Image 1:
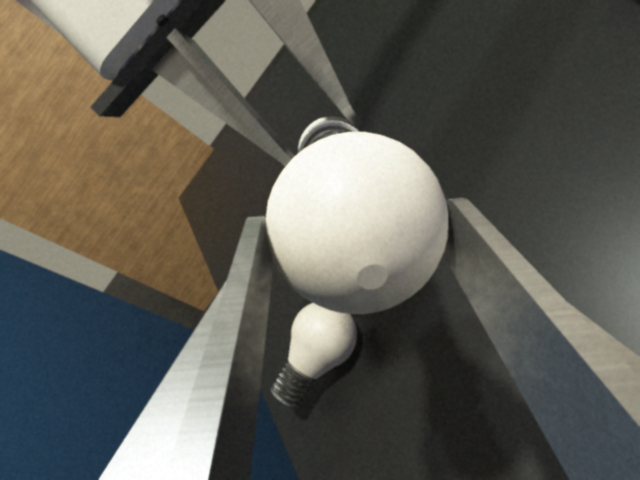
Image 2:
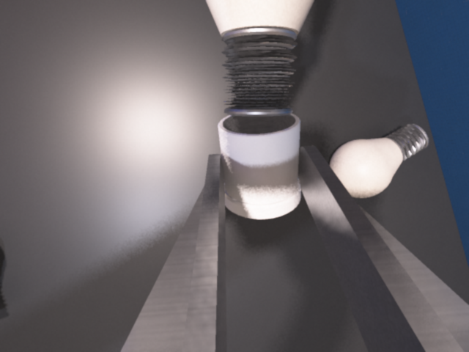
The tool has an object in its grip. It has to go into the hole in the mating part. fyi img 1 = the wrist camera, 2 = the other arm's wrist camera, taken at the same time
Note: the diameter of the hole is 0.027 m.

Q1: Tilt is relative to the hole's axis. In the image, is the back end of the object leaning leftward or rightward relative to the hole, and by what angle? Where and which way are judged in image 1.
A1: Rightward, 5°
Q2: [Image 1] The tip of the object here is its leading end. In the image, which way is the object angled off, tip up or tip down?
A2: Tip up
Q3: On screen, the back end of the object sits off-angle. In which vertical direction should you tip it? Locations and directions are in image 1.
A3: Up
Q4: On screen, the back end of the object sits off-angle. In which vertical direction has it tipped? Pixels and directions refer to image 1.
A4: Down
